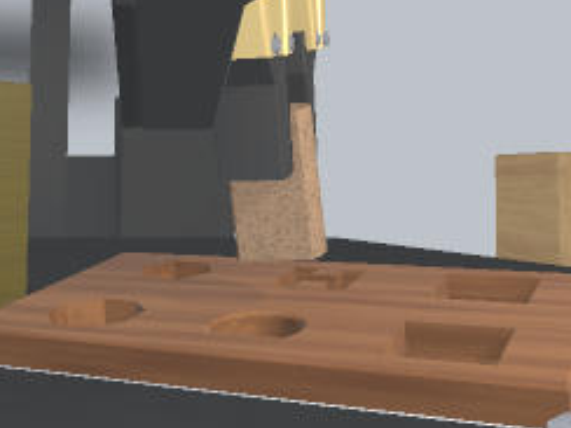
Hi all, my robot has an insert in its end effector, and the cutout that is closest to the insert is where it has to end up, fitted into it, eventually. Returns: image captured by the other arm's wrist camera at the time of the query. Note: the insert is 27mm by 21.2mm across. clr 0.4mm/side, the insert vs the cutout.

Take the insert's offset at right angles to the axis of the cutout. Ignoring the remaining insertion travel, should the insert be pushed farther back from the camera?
No.
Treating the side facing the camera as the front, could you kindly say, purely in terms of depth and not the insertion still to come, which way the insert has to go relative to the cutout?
Toward the front
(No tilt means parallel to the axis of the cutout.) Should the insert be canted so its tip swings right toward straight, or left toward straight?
Left
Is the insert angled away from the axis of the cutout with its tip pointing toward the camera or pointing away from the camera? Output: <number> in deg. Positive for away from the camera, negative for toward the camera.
2
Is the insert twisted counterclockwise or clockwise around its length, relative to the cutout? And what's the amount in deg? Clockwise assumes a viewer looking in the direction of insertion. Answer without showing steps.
counterclockwise, 8°
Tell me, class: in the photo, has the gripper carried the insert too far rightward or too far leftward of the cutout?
It has carried it too far rightward.
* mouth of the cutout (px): (255, 325)
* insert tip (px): (282, 253)
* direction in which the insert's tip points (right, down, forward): [0.12, 0.99, 0.09]
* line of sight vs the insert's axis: 75°
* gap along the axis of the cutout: 0.0186 m
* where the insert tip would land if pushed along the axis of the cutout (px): (285, 313)
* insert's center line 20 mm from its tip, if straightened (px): (277, 187)
